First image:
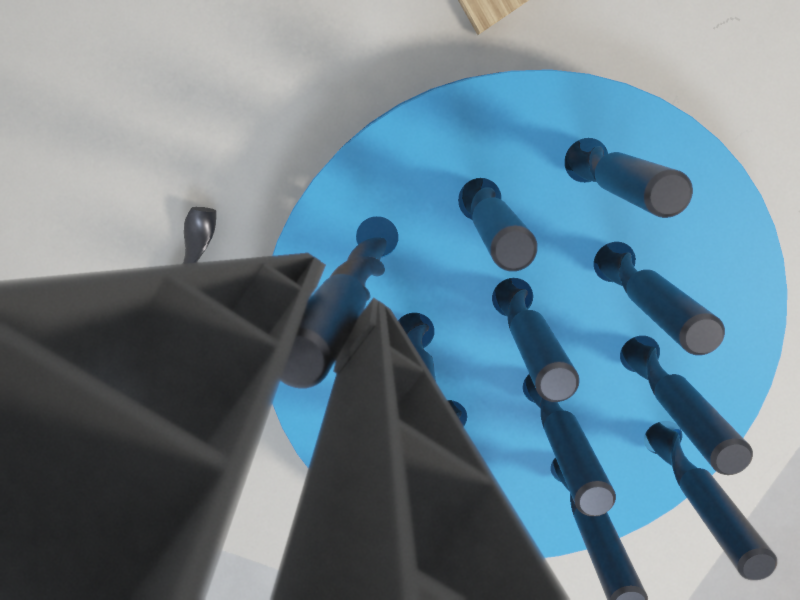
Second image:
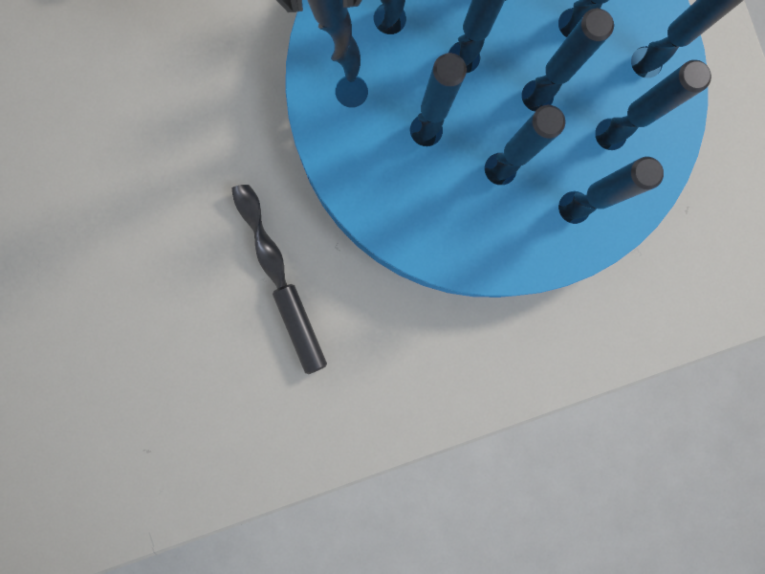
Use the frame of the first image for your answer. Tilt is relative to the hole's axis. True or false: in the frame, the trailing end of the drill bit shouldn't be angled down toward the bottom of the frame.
False
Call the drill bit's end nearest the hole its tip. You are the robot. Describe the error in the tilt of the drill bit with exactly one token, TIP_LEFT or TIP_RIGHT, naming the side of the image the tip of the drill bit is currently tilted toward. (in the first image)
TIP_RIGHT
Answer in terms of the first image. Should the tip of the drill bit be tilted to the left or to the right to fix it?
The tip should be tilted to the left.
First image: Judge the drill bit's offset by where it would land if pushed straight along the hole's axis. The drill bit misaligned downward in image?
No
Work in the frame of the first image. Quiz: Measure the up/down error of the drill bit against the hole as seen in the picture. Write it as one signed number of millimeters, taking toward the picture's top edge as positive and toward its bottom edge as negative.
+1 mm
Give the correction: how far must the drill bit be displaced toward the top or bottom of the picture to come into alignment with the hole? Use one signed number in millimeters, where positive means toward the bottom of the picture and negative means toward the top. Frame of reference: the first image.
+1 mm
